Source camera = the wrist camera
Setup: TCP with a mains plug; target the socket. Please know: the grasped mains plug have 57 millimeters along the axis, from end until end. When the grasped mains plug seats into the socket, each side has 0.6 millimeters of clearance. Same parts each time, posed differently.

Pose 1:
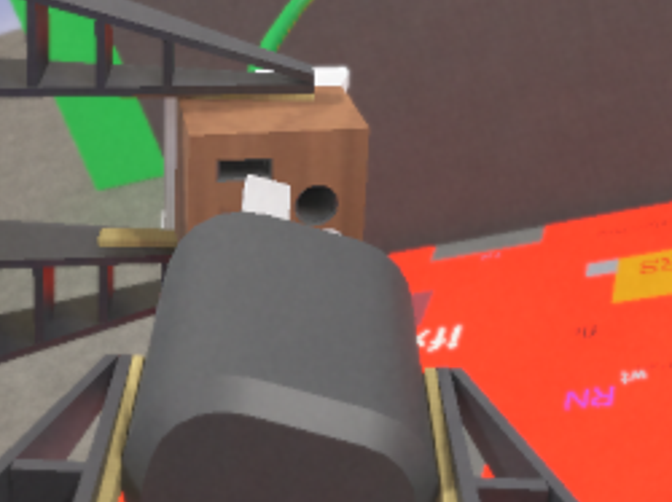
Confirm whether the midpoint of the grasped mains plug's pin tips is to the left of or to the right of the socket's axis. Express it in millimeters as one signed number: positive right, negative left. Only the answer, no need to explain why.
0.2
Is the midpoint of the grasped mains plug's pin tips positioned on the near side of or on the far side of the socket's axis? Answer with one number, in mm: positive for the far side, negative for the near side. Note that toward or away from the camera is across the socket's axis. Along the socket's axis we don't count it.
0.1
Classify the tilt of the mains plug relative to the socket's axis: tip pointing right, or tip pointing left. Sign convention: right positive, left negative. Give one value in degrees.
11
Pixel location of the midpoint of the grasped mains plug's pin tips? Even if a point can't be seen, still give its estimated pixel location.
[289, 231]
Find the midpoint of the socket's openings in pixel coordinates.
[277, 207]
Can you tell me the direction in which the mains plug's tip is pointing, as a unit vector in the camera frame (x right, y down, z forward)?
[0.01, -0.30, 0.95]

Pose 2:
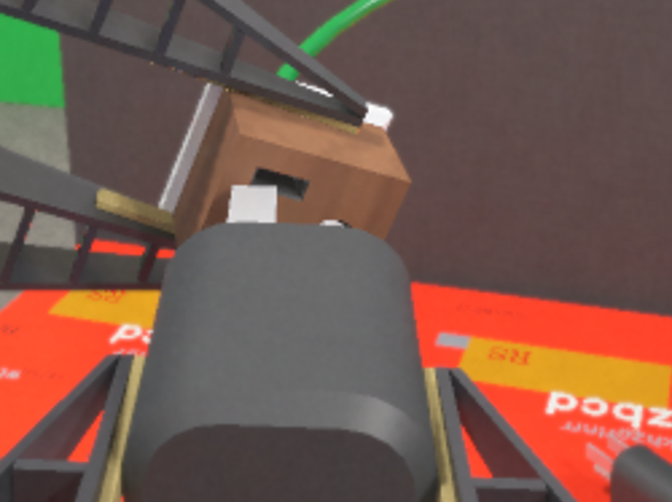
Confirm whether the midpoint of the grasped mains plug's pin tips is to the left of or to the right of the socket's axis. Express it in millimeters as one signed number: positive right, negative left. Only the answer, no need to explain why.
-1.0
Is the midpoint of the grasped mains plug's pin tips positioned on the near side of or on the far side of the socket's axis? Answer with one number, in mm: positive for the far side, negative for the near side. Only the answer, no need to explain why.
-1.6
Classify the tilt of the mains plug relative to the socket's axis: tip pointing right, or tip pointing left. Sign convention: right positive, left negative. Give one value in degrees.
9
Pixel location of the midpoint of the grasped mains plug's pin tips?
[289, 231]
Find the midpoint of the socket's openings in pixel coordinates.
[296, 230]
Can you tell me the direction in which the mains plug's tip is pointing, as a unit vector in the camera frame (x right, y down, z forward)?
[0.01, -0.30, 0.95]

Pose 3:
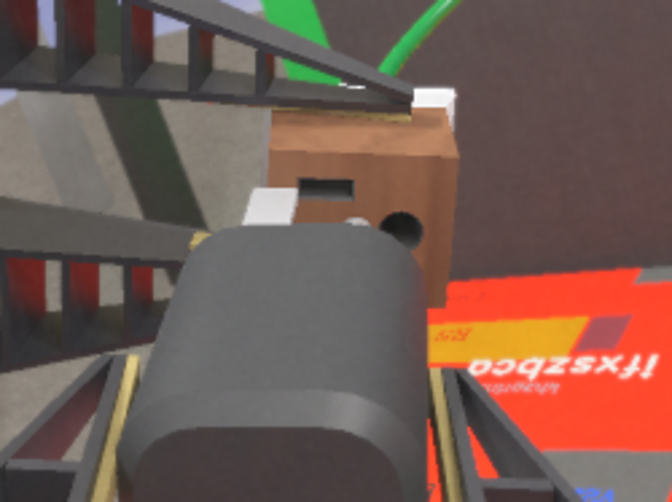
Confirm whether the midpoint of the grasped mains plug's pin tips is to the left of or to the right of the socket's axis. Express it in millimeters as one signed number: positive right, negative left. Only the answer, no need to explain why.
-6.3
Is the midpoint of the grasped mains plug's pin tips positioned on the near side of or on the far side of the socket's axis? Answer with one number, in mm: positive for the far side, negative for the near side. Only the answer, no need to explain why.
-0.6
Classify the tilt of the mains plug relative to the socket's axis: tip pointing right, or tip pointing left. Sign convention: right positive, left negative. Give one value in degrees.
5
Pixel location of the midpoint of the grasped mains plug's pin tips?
[315, 231]
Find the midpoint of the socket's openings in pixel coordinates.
[359, 231]
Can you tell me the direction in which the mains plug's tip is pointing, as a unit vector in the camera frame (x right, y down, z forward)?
[0.10, -0.31, 0.95]

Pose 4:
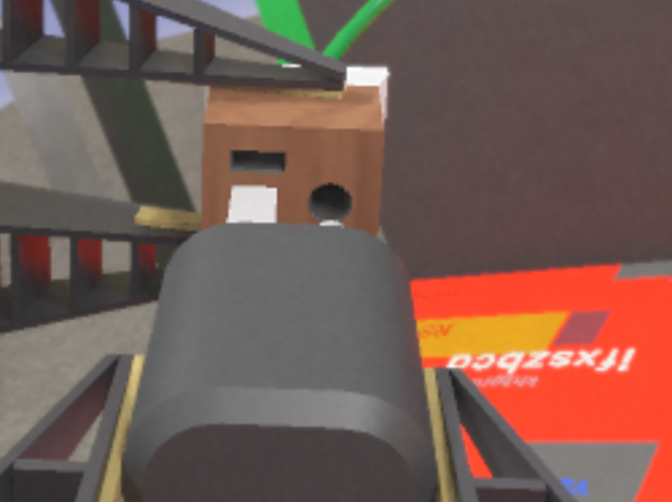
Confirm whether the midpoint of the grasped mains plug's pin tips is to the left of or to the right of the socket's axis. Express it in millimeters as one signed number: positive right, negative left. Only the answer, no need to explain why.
0.0
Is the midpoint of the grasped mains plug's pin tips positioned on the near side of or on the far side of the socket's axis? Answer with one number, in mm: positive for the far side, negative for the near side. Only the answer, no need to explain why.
0.3
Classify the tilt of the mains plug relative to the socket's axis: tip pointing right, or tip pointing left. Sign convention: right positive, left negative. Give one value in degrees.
0
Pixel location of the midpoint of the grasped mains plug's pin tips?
[289, 232]
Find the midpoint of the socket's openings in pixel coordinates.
[290, 201]
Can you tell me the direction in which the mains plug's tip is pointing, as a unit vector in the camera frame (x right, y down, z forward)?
[0.01, -0.30, 0.95]

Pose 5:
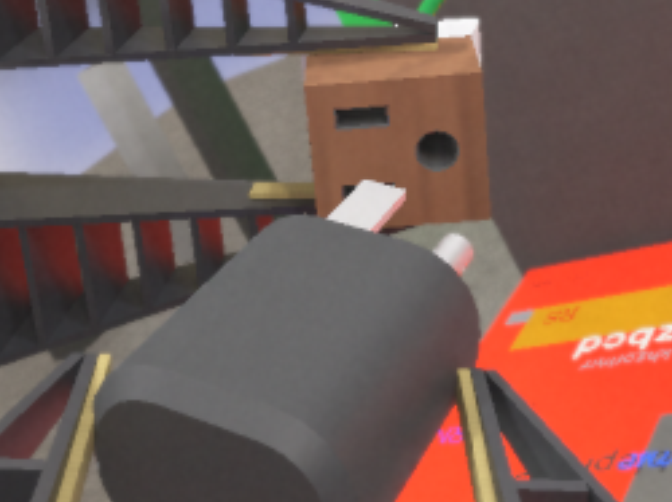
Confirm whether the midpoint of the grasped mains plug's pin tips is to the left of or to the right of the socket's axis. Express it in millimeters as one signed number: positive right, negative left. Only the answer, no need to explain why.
1.5
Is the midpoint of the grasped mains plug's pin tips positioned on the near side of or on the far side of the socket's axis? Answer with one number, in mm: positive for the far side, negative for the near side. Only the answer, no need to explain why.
4.9
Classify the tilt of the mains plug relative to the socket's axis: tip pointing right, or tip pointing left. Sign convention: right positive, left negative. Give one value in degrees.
25
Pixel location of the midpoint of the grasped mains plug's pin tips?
[417, 237]
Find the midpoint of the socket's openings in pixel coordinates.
[398, 154]
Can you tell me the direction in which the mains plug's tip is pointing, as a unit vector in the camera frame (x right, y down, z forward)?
[0.45, -0.30, 0.84]

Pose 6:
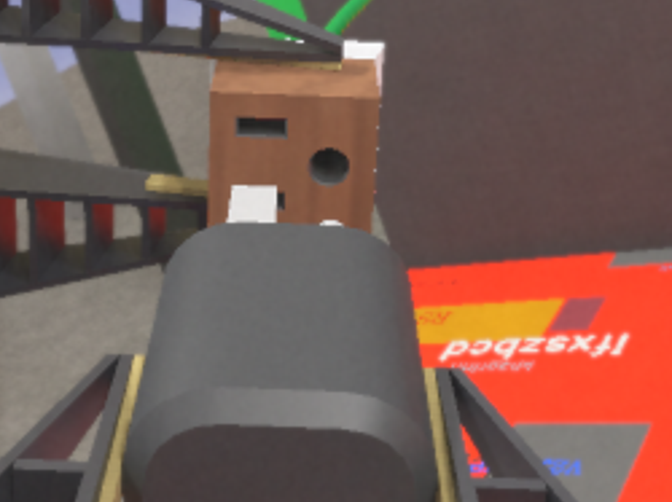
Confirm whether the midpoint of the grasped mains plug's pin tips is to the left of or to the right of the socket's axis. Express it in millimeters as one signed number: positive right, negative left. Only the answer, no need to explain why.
0.0
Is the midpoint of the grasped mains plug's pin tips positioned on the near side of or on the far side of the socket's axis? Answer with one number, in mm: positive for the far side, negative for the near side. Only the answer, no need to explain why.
0.0
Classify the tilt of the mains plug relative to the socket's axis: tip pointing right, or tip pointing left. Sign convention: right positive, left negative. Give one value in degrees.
0
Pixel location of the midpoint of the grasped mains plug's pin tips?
[289, 231]
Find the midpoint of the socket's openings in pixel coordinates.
[292, 165]
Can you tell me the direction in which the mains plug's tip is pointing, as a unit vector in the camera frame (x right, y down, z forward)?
[0.01, -0.30, 0.95]
